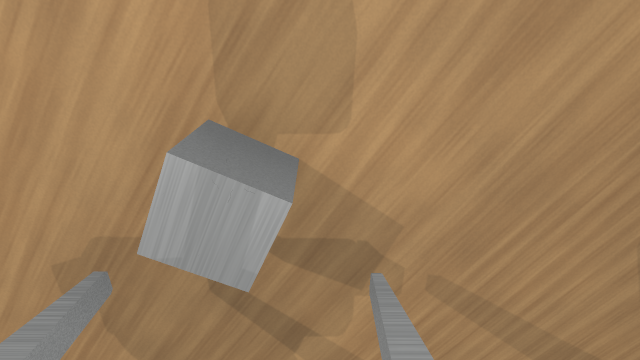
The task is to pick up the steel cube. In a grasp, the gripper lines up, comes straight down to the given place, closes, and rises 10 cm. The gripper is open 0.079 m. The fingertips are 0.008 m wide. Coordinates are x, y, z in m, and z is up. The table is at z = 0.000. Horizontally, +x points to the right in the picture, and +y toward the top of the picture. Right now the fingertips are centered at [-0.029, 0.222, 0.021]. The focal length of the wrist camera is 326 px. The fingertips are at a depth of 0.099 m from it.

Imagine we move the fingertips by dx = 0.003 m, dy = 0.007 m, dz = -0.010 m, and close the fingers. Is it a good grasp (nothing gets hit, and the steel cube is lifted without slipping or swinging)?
No.
